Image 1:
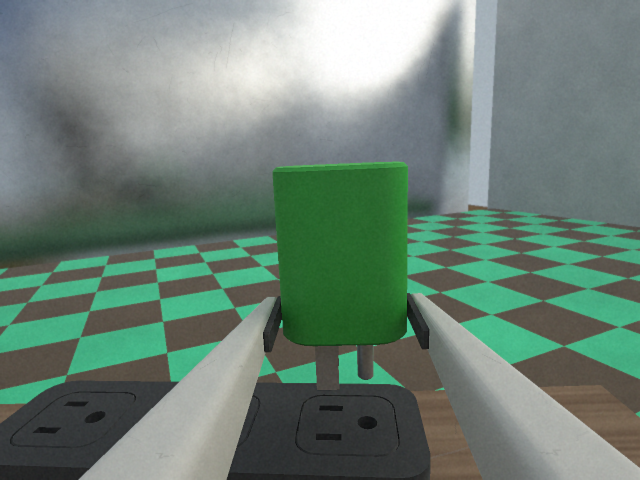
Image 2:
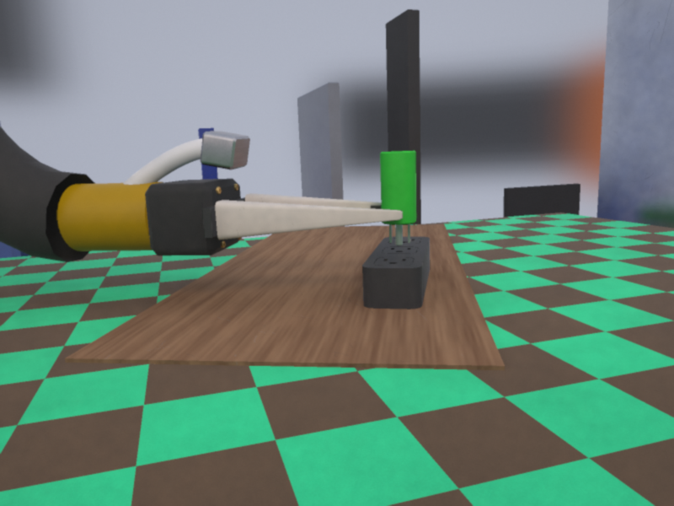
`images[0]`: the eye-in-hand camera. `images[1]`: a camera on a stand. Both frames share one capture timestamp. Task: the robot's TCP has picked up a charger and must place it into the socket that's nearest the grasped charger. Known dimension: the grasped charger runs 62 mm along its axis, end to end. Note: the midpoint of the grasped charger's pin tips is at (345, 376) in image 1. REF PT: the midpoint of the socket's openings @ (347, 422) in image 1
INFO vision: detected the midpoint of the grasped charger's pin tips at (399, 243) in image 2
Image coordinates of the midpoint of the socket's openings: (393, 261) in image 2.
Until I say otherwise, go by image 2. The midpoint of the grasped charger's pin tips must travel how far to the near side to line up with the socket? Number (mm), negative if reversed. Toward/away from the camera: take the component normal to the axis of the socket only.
-0.3
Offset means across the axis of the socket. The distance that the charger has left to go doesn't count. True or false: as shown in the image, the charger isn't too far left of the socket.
True
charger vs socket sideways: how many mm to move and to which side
4.1 mm, left
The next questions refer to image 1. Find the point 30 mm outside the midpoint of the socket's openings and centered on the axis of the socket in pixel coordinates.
(344, 327)
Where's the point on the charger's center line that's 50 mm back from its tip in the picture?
(340, 210)
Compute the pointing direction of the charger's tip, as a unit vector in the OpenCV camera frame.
[0.04, 0.98, 0.21]
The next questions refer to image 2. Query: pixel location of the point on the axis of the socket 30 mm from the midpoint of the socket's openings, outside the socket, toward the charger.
(393, 218)
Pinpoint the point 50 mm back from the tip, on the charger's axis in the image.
(398, 169)
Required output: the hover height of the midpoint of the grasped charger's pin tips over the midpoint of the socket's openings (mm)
12.2 mm
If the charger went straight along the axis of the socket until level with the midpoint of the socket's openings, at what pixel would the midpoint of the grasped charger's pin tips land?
(399, 261)
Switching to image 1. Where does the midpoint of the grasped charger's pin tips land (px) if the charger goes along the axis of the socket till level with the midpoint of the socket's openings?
(346, 413)
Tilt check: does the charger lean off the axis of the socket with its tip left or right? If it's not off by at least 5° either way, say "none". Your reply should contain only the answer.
none
